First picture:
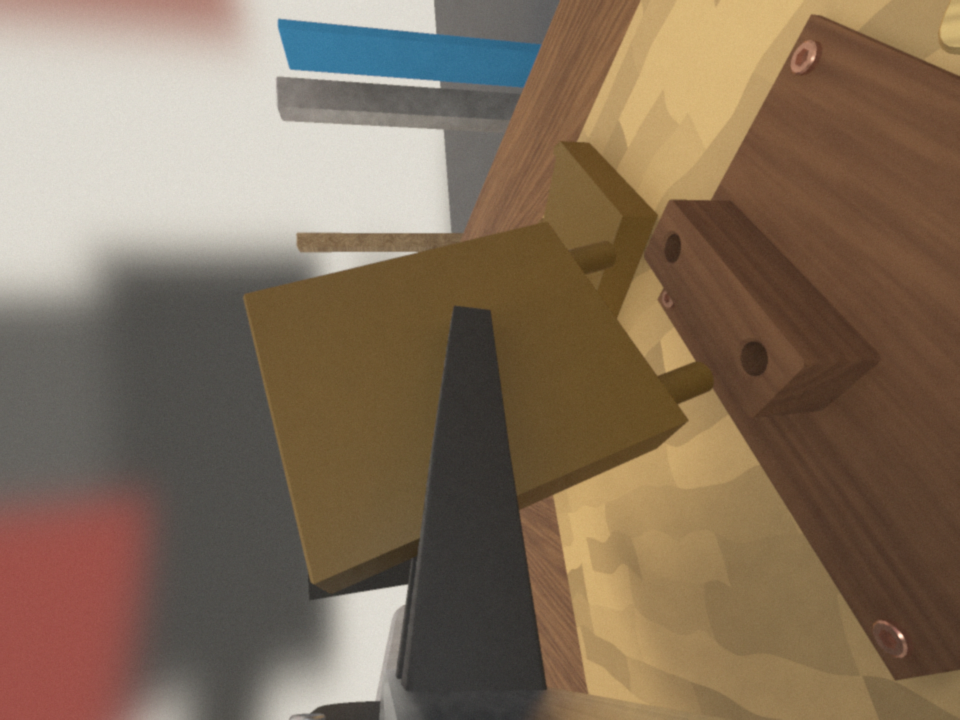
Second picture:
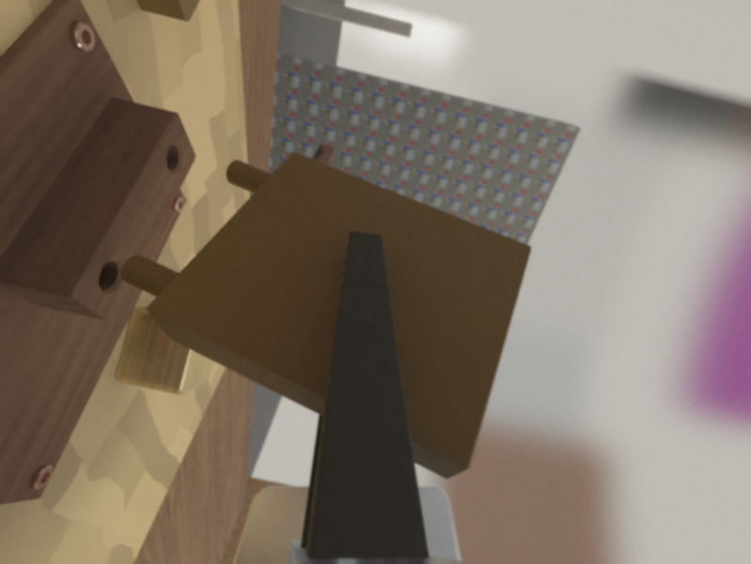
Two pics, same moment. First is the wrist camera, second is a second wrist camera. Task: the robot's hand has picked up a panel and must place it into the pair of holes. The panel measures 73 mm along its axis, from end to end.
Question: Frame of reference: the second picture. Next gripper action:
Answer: Tilt the panel's tail end 10° up in the image and 11° away from the camera, pivoting on its tip. Roll it 8° counterclockwise, as seen from its tail end. Move the panel 1.8 mm down in the image and 2.7 mm away from the camera. Then slide it straight in.

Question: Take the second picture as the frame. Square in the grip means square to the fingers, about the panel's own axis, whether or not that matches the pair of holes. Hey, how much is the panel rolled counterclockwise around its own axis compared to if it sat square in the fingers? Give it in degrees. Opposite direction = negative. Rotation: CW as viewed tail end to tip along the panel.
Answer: 1
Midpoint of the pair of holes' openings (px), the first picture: [706, 297]
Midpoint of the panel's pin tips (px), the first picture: [652, 309]
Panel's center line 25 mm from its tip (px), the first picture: [546, 345]
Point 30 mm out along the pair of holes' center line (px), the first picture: [568, 301]
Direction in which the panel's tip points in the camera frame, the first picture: [0.91, -0.30, 0.30]
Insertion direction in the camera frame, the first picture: [0.97, -0.06, 0.22]
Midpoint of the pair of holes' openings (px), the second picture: [145, 212]
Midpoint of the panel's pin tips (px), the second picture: [187, 214]
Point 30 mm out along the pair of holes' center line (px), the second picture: [273, 241]
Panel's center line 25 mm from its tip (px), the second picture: [283, 257]
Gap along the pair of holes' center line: 10.6 mm
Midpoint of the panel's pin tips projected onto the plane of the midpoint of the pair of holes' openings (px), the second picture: [140, 203]
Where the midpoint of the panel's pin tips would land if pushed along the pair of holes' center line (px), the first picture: [697, 308]
